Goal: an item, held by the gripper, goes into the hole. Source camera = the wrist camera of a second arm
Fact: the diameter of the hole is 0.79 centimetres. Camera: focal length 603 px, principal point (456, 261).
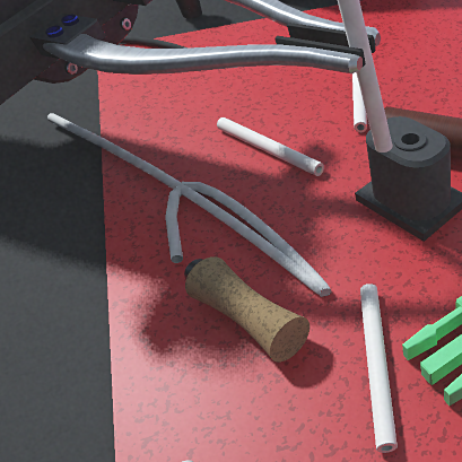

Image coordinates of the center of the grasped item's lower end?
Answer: (384, 147)
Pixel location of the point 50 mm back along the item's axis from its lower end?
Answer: (355, 27)
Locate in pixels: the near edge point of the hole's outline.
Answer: (411, 144)
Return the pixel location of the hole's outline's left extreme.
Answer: (401, 139)
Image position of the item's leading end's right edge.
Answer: (392, 145)
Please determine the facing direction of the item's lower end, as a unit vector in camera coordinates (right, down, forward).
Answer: [0.11, 0.66, 0.74]
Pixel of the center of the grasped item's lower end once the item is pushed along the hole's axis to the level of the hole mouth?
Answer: (385, 160)
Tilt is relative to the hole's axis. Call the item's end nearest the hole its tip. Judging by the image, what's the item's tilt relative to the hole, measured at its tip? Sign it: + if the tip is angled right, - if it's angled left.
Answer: 6°
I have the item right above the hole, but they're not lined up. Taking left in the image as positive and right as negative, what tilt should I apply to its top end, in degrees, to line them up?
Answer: -6°
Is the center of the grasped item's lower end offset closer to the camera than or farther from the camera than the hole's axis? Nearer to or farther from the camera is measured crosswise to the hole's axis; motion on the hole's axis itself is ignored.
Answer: closer
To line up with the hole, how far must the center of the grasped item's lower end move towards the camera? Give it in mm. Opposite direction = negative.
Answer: -13
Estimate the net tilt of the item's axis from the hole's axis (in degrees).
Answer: 6°
